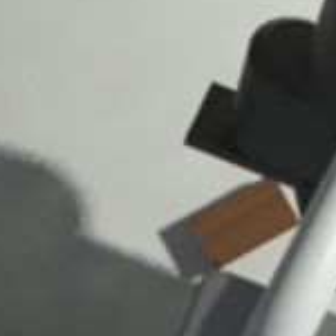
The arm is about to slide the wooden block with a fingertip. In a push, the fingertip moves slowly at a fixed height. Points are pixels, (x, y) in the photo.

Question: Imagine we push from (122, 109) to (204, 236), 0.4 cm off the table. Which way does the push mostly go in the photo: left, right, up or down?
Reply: down

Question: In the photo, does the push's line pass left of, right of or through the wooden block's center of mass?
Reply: Left of it

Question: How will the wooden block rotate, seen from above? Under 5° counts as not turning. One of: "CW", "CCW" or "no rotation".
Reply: CCW
